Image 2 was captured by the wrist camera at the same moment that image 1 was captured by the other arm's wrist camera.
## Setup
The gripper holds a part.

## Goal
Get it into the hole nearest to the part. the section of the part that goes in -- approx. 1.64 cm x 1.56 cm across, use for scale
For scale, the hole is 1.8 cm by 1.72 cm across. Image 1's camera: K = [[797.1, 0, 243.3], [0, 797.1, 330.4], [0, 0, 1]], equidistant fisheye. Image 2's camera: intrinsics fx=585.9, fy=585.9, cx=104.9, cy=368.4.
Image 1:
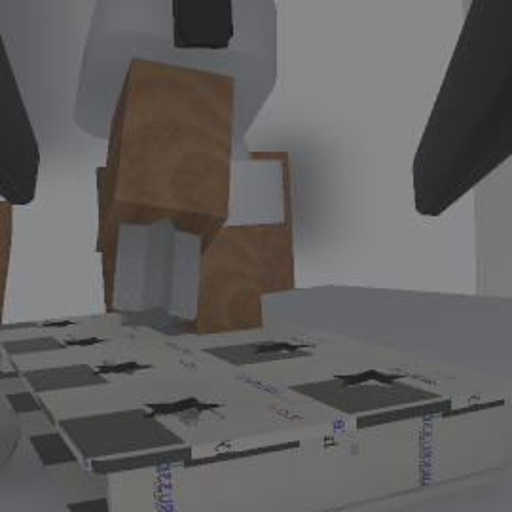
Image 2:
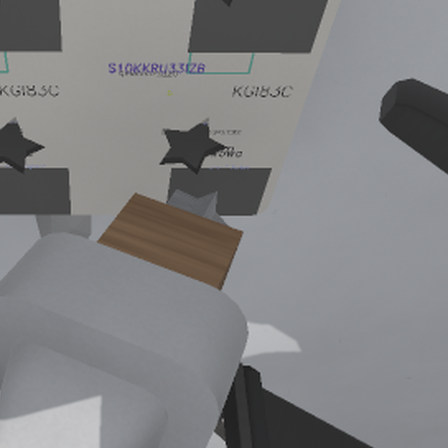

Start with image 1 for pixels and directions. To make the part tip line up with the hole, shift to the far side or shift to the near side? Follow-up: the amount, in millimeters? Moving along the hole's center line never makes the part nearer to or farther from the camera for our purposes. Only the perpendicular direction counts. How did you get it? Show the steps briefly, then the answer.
Image 1: tip at (151, 318), hole at (180, 408)
Image 2: tip at (198, 215), hole at (190, 147)
Let g be the gap along the axis, d the offset away from image 1's camera, and s the offset to the right in image 1
s ≈ -4.3 mm
In image 1 it looks 17.4 mm out along the axis: 0.97 g + 0.25 d = 17.4
In image 2 it looks -0.1 mm across the axis (right is positive): -0.87 d + 0.5 s = -0.1
Solving: g = 18.5 mm, d = -2.4 mm
Answer: Far side, 2.4 mm

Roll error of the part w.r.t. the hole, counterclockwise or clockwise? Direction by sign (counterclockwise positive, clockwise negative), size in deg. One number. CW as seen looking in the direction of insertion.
-5

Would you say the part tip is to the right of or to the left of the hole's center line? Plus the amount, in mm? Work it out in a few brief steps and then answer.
Tip at (151, 318), hole at (180, 408)
Gap along the axis ≈ 18.6 mm
Pushed straight in, it lands at (158, 413)
Its miss has a component of 22.0 px left
Scale that way ≈ 5.07 px/mm
Offset = 22.0 / 5.07 = 4.3 mm
Answer: Left, 4.3 mm

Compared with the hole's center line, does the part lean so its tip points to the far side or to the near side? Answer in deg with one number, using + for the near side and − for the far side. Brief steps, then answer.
If it were straight, the part would be seen about 82° from end-on
It's seen about 109° from end-on
Its tail end leans 109 - 82 = 27° to the far side, so its tip points to the near side
Answer: 27
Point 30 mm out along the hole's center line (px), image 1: (170, 257)
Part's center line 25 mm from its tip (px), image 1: (160, 202)
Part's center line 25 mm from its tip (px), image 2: (166, 270)
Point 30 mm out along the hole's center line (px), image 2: (201, 237)
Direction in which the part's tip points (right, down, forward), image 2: [0.39, -0.65, 0.65]
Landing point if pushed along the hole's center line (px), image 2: (192, 162)
